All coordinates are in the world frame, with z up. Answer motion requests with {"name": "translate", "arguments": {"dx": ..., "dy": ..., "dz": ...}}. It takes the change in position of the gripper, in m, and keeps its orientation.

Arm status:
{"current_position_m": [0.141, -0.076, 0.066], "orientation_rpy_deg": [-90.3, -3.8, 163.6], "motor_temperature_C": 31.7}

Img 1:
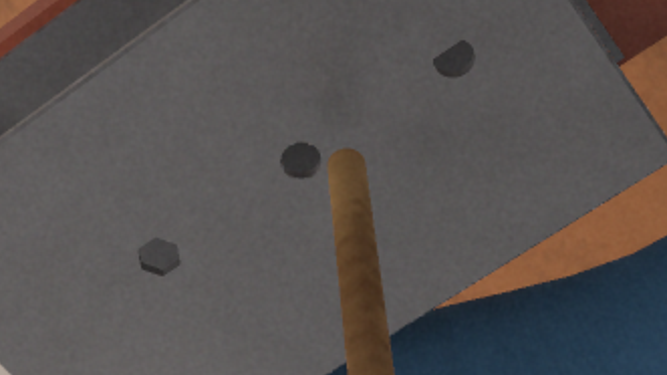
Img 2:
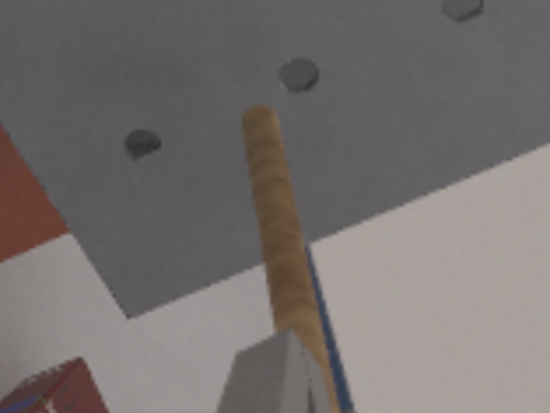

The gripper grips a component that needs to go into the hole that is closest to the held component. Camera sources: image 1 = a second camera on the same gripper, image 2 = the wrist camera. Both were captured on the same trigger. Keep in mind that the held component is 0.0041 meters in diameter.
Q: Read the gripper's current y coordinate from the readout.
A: -0.076 m
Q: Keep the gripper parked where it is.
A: {"name": "translate", "arguments": {"dx": 0.000, "dy": 0.000, "dz": 0.000}}
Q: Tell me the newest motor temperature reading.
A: 31.7 C
